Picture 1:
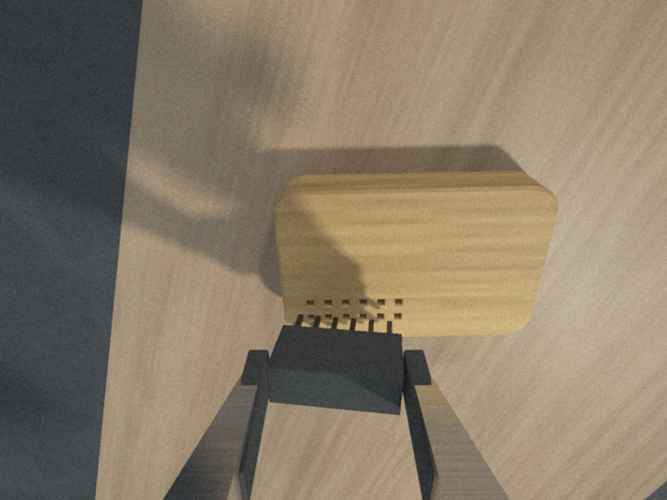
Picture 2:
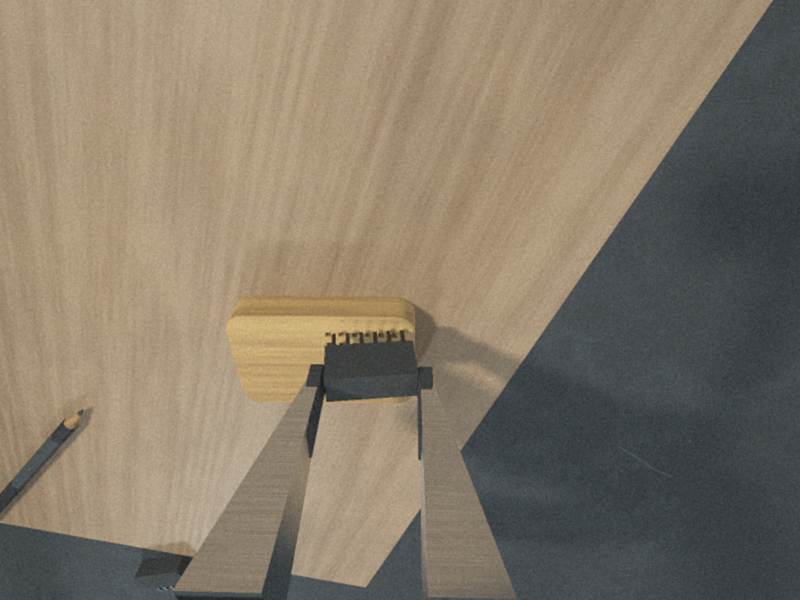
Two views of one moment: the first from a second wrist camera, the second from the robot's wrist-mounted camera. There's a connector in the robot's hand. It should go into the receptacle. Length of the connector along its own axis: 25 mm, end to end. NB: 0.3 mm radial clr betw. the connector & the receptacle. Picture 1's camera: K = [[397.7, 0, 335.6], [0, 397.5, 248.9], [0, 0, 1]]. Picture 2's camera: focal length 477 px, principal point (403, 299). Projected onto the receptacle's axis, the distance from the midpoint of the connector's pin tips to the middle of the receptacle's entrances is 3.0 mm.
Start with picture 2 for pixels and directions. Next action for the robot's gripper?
Swing the connector's rear end 7° left, pivoting on its leading end. Shift the connector 2.4 mm left and 4.0 mm farther from the camera. Then slide it straight in.
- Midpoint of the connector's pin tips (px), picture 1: (344, 326)
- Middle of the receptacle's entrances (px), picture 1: (354, 310)
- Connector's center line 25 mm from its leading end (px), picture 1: (333, 391)
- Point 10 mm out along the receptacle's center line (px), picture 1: (355, 332)
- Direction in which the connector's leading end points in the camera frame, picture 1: [0.12, -0.43, 0.90]
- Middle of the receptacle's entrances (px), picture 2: (361, 340)
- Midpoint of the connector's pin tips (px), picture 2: (368, 338)
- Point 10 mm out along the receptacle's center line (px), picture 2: (359, 357)
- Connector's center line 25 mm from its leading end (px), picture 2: (371, 388)
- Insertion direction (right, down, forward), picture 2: [0.01, -0.58, 0.81]
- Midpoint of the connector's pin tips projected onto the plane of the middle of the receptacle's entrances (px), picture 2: (368, 333)
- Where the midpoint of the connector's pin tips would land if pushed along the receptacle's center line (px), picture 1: (344, 320)
